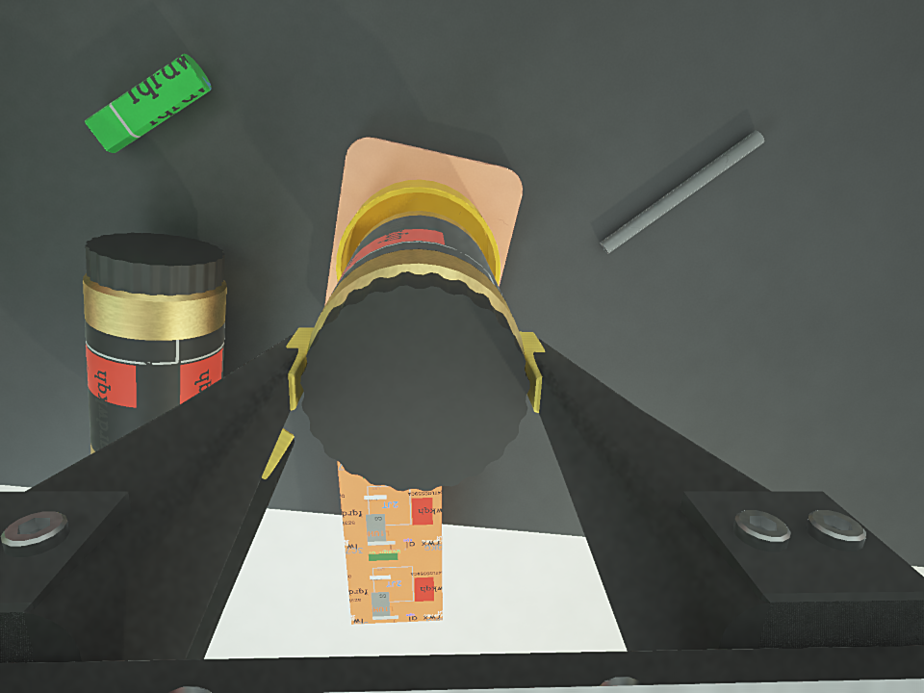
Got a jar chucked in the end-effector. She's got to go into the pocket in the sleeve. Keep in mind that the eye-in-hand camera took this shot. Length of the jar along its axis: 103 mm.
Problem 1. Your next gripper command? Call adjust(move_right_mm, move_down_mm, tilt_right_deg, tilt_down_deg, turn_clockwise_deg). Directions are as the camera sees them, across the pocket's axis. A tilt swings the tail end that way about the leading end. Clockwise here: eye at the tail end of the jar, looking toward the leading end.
adjust(-0.2, -0.4, 0, 0, 0)
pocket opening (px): (418, 271)
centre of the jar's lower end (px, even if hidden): (419, 279)
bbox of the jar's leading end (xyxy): [355, 215, 481, 338]
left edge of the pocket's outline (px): (341, 272)
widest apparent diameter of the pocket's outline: 155 px
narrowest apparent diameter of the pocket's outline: 150 px
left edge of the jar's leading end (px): (356, 280)
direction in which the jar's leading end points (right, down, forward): [-0.05, -0.36, 0.93]
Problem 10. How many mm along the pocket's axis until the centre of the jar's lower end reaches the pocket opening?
Hard to tell from nearly end-on: probably 0 to 25 mm. A side view would settle it.
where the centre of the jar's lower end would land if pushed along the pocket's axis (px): (419, 272)
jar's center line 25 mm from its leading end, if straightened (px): (419, 297)
